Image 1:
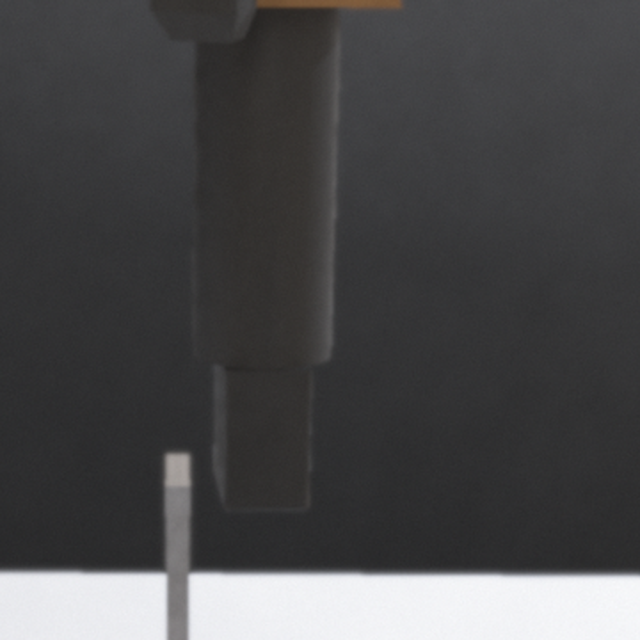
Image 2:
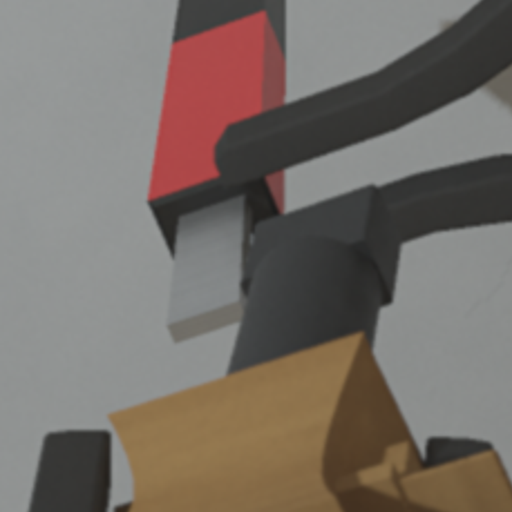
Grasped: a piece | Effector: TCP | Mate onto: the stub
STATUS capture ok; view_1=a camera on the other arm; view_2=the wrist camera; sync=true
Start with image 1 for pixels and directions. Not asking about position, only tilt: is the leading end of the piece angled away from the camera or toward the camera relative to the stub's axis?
Toward

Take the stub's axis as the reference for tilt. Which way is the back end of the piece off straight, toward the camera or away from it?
Away from the camera, by 7.1°.

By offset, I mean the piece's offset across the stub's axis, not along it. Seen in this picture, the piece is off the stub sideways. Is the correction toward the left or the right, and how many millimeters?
Toward the left, 6.8 mm

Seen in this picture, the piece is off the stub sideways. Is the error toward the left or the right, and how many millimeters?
Toward the right, 6.8 mm

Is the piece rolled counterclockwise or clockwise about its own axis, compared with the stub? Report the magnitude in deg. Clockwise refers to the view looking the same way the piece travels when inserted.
Counterclockwise, 2.9°

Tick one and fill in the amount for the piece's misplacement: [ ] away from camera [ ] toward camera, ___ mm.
Toward camera, 14.1 mm
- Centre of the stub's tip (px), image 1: (177, 469)
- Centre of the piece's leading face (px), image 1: (259, 491)
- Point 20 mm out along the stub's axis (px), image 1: (177, 246)
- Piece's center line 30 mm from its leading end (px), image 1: (265, 99)
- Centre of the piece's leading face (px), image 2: (329, 232)
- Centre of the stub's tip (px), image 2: (206, 322)
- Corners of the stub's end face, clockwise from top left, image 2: (166, 325), (238, 300), (247, 319), (174, 344)
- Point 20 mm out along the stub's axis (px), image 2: (197, 434)
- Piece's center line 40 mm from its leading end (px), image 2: (272, 491)
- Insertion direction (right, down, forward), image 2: [0.00, -0.39, 0.92]
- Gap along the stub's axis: 4.1 mm
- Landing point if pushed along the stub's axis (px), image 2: (328, 213)
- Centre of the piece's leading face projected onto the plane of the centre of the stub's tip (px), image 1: (258, 538)

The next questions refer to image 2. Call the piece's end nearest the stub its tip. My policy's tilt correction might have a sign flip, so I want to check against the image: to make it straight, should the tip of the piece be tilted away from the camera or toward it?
The tip should be tilted away from the camera.

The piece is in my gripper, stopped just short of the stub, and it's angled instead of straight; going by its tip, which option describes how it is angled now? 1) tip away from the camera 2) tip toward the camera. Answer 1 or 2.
2

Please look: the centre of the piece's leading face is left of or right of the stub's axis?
Right

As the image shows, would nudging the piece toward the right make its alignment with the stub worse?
Yes
